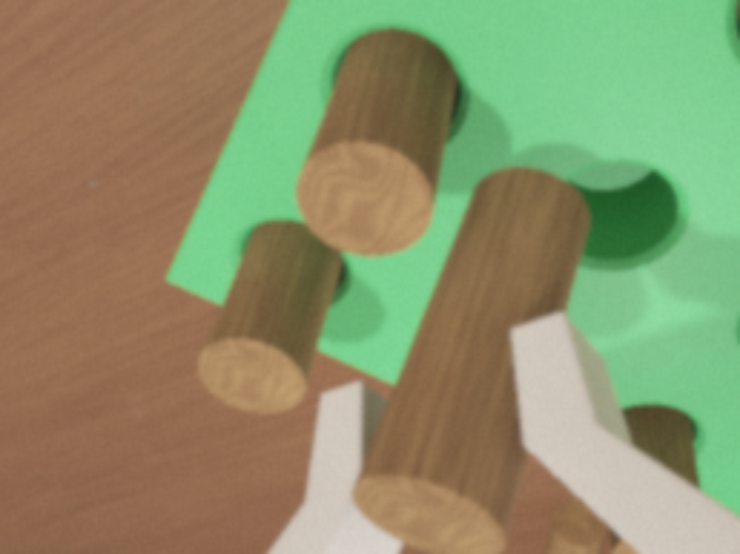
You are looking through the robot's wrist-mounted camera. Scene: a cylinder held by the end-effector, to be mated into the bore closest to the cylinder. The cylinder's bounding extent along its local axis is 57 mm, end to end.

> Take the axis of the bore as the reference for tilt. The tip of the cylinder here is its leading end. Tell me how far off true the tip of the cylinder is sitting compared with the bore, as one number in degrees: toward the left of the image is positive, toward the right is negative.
-12.1°

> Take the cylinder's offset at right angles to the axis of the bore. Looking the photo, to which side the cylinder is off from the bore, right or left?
Left

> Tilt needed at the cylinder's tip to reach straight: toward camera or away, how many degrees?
Away, 5.5°

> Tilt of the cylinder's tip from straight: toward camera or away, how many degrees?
Toward, 5.5°

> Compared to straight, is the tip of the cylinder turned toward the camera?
Yes

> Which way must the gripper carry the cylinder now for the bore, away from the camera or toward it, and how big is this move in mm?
Away from the camera, 13 mm.
